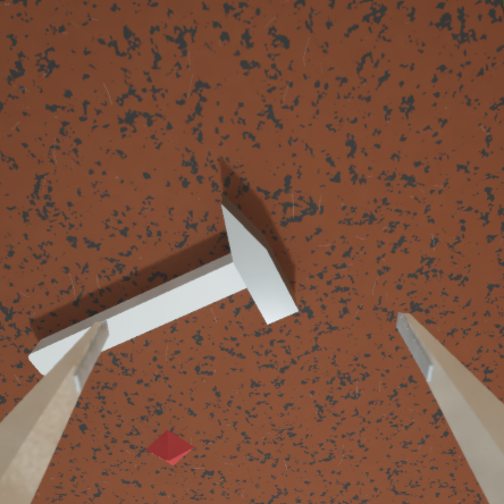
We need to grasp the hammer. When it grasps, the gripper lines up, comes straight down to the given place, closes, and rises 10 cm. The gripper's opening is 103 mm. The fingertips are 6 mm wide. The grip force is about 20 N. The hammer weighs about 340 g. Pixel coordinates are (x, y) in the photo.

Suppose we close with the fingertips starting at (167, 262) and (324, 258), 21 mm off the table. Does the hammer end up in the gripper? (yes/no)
yes
